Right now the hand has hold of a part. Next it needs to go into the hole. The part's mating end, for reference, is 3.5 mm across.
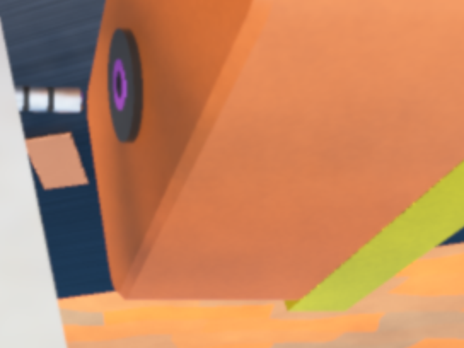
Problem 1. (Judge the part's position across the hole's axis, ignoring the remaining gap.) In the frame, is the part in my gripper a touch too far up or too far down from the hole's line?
down
